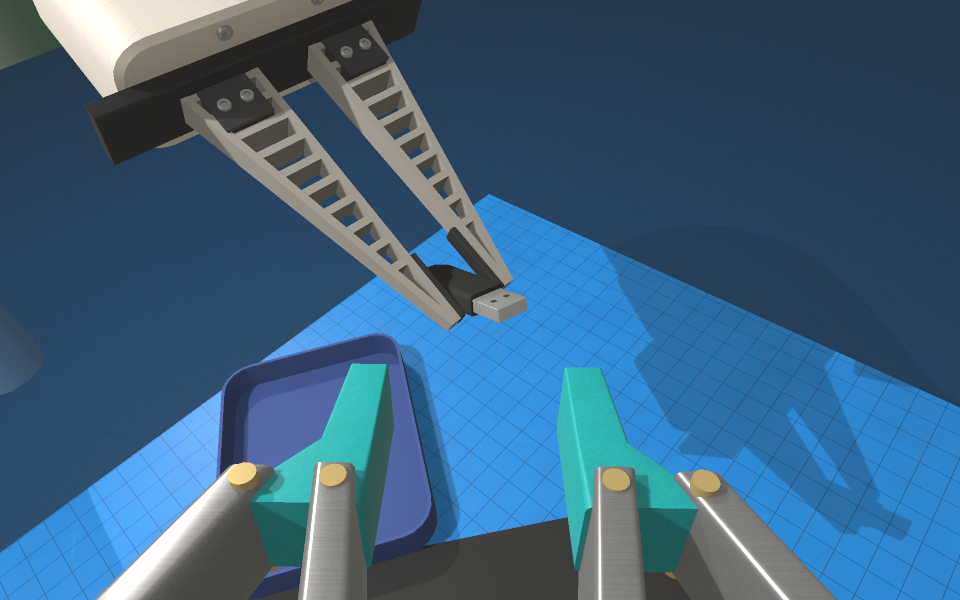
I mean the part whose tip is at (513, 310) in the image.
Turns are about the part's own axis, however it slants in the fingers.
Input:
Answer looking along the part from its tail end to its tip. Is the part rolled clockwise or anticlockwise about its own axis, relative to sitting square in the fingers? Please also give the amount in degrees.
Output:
Anticlockwise, 14°
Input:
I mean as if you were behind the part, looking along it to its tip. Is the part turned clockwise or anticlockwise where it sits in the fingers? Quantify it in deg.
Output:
Anticlockwise, 14°
